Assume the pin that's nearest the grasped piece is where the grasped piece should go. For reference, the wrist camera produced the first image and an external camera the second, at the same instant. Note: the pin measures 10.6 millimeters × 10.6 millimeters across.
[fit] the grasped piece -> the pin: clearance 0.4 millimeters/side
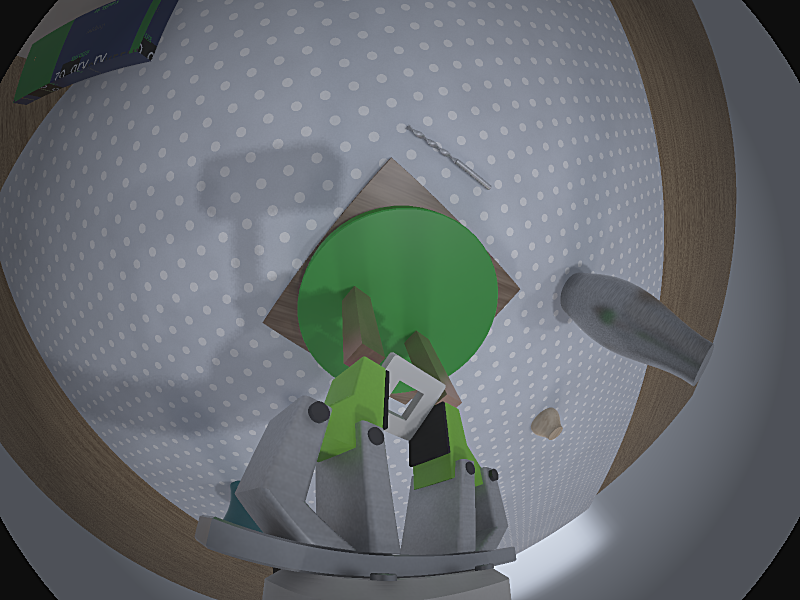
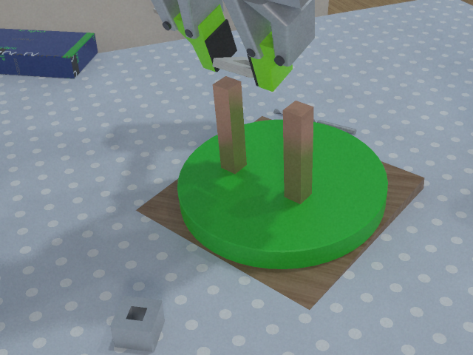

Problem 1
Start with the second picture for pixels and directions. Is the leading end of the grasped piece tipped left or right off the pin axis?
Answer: Left
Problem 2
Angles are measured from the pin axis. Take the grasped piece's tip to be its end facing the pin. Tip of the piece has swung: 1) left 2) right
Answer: 1
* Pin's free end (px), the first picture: (364, 360)
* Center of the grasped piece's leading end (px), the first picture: (398, 396)
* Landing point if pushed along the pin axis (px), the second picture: (247, 90)
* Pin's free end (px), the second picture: (226, 82)
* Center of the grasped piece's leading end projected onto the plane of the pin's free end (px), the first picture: (392, 377)
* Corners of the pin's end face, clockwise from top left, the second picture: (212, 84), (225, 75), (241, 81), (228, 90)
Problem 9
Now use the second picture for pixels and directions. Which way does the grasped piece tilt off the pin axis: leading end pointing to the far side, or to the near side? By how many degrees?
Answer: Near side, 18°
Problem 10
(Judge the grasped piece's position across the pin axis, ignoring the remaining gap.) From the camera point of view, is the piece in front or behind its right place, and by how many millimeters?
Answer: In front, 9 mm
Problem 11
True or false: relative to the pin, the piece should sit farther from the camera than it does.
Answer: True
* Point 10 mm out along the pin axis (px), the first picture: (367, 378)
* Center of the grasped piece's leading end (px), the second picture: (245, 70)
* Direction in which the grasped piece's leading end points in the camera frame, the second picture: [-0.15, 0.92, 0.36]
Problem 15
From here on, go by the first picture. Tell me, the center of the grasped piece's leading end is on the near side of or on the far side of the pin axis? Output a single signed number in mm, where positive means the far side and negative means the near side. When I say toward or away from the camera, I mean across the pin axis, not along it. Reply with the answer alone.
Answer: 10
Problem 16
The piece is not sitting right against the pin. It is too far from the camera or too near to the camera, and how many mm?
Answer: Too far from the camera, by 10 mm.
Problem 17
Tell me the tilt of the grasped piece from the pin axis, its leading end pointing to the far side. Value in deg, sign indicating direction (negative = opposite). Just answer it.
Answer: 16
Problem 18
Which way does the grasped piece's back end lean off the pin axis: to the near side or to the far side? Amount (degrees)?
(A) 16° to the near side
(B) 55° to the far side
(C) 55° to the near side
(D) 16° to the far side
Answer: A
